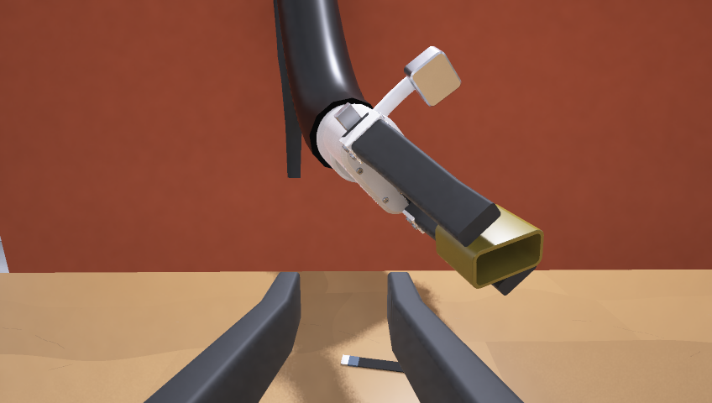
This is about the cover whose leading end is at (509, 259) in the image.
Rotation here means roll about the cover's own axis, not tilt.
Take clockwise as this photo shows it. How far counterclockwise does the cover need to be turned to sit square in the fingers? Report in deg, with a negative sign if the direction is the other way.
31

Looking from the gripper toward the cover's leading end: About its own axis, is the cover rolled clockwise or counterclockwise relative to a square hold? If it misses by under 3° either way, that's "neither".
Counterclockwise

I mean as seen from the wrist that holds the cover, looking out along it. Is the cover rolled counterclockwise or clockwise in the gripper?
Counterclockwise

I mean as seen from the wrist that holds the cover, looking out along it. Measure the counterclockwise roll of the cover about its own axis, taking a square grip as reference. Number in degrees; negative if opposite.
31
